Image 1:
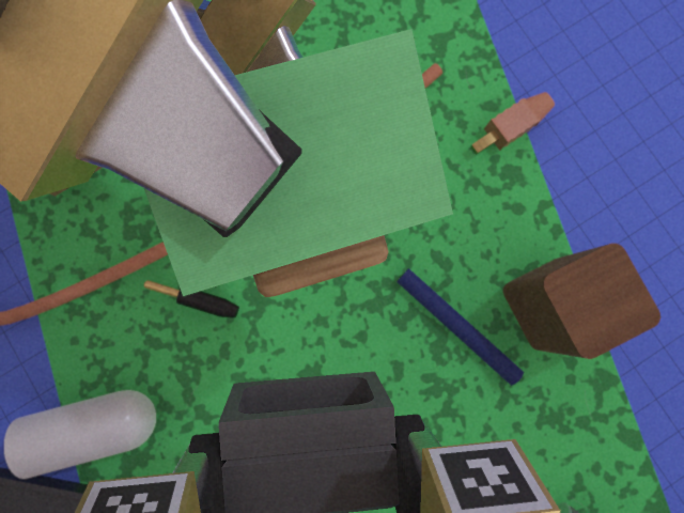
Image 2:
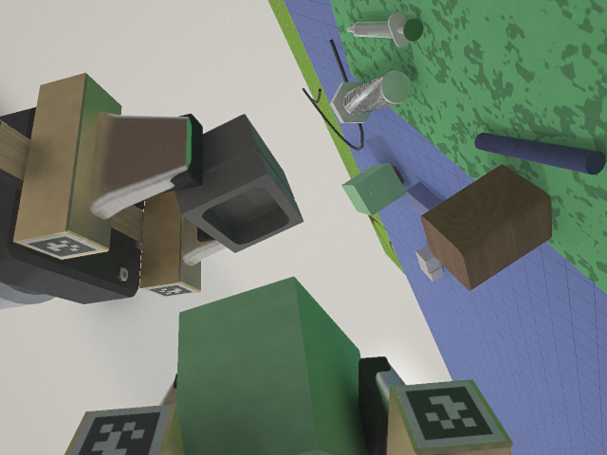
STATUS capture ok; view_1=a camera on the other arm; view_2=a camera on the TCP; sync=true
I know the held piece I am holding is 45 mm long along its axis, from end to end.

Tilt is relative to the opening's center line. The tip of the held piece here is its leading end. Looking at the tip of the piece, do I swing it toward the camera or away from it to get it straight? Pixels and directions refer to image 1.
Toward
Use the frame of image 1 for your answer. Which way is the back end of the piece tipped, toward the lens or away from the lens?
Toward the lens
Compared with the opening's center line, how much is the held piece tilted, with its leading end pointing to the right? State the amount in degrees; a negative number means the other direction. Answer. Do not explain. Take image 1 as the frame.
13
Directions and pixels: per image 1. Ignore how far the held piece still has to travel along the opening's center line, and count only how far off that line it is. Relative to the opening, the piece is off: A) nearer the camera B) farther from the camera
A
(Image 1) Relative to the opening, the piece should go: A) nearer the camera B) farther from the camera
B
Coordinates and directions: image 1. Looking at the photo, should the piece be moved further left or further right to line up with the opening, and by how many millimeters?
Further left, 5.7 mm
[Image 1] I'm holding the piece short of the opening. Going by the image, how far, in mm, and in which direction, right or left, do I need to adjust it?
5.7 mm, left
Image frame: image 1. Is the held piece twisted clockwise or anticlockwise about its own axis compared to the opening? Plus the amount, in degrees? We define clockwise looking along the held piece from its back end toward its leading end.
Anticlockwise, 3°
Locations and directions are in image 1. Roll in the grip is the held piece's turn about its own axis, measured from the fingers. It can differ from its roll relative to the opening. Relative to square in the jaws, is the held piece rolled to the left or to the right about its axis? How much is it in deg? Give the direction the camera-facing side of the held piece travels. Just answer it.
Right, 22°
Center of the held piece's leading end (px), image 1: (322, 270)
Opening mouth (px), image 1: (306, 393)
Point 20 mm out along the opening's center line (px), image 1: (301, 312)
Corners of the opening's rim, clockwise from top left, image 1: (244, 386), (364, 375), (376, 402), (235, 415)
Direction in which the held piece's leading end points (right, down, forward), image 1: [0.26, 0.94, 0.23]
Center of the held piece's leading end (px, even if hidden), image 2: (279, 311)
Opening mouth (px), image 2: (249, 218)
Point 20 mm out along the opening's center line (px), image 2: (268, 274)
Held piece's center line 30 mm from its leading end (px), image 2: (291, 414)
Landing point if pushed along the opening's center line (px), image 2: (251, 226)
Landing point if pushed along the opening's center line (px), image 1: (329, 394)
